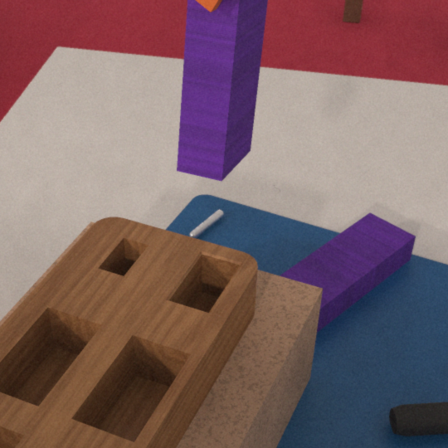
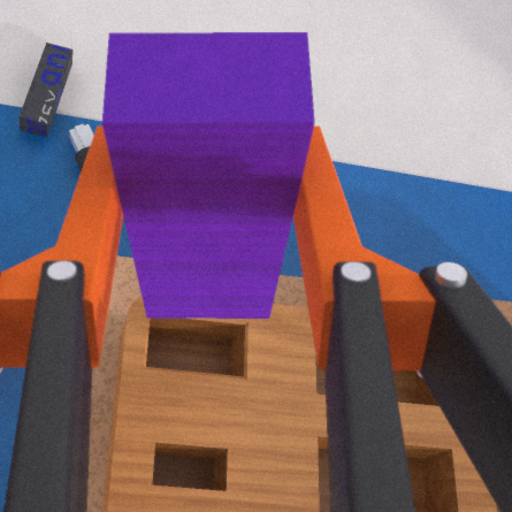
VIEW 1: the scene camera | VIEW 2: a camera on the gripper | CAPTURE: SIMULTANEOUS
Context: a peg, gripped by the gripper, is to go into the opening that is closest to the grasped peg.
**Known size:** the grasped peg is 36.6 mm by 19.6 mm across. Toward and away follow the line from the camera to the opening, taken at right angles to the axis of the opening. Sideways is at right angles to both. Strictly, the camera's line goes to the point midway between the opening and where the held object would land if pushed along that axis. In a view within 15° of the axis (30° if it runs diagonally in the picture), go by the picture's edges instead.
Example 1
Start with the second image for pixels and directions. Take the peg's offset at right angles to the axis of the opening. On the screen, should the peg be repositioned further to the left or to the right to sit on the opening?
It should be repositioned further to the right.
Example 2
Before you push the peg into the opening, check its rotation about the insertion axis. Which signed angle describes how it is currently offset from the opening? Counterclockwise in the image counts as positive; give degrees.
+3°
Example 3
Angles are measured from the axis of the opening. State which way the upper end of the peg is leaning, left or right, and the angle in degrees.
Left, 9 degrees
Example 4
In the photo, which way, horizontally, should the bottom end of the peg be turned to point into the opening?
Left
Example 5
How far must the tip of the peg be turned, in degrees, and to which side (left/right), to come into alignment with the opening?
9 degrees, left
